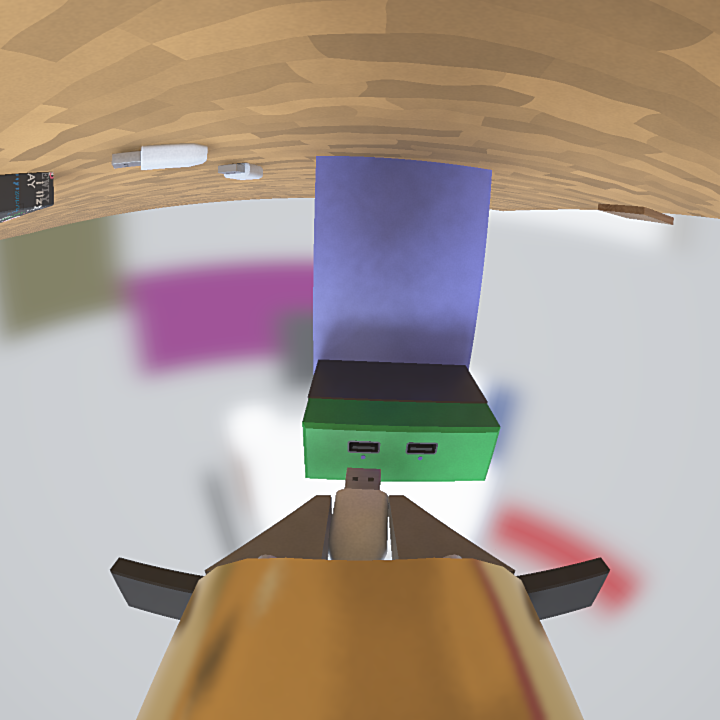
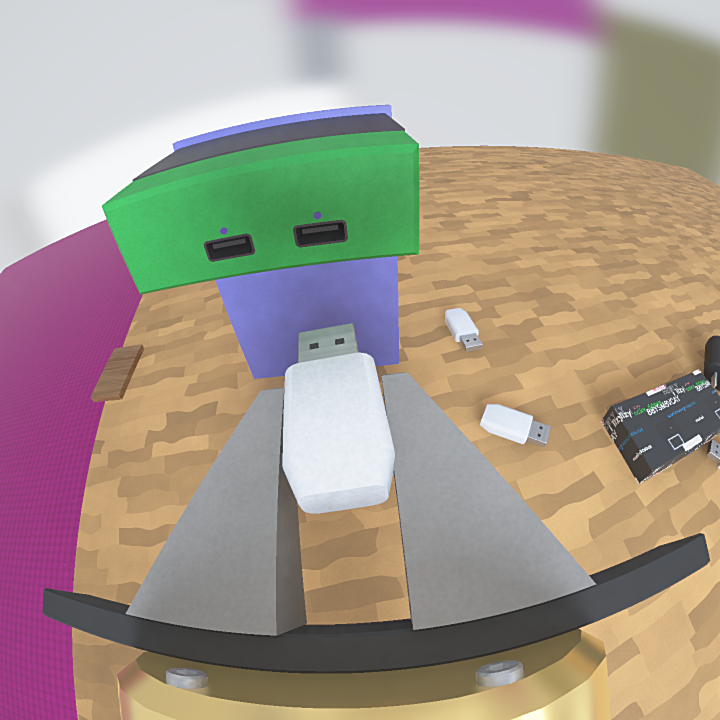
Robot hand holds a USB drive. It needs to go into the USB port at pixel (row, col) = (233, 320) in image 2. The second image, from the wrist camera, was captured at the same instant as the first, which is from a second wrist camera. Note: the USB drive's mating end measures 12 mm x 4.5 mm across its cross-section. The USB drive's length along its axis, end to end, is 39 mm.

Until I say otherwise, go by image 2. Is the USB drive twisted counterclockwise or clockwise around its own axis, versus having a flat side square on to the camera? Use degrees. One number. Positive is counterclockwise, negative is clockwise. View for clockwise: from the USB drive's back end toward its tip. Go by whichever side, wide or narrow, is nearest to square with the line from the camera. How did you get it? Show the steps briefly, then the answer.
Across its tip, its midline runs from (300, 340) to (354, 330)
Square to the camera, that would run from (300, 337) to (354, 333)
So it's rolled about 7° counterclockwise
=> 7

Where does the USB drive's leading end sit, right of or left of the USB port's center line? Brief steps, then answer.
Tip at (327, 335), USB port at (320, 233)
Gap along the axis ≈ 29.2 mm
Pushed straight in, it lands at (327, 267)
Its miss has a component of 7.7 px right
Scale that way ≈ 3.67 px/mm
Offset = 7.7 / 3.67 = 2.1 mm
=> Right

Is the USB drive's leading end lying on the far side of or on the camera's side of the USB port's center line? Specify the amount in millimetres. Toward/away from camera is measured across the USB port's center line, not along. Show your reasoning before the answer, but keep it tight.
Image 2: tip at (327, 335), USB port at (320, 233)
Image 1: tip at (364, 472), USB port at (363, 447)
Let g be the gap along the axis, d the offset away from image 2's camera, and s the offset to the right in image 2
s ≈ 2.1 mm
In image 2 it looks 21.8 mm out along the axis: 0.42 g + 0.91 d - 0.02 s = 21.8
In image 1 it looks 9.0 mm out along the axis: 0.6 g - 0.78 d - 0.16 s = 9.0
Solving: g = 29.2 mm, d = 10.5 mm
=> Far side, 10.5 mm

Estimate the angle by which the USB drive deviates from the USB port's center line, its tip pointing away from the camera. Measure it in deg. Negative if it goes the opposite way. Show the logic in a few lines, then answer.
If it were straight, the USB drive would be seen about 41° from end-on
It's seen about 37° from end-on
Its back end leans 41 - 37 = 4° towards the camera, so its tip points away from the camera
=> 4

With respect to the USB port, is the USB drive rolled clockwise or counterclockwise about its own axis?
Counterclockwise

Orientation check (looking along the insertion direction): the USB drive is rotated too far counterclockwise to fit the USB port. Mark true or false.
True

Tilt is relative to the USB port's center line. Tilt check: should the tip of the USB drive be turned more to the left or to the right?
right
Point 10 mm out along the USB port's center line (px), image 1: (363, 461)
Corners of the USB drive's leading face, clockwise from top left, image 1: (346, 467), (381, 468), (380, 477), (347, 476)
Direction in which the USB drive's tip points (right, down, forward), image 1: [0.07, -0.45, 0.89]
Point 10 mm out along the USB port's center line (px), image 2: (319, 250)
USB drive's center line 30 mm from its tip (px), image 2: (338, 450)
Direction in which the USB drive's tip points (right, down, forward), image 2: [-0.12, -0.66, 0.75]
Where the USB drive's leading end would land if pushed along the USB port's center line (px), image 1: (363, 426)
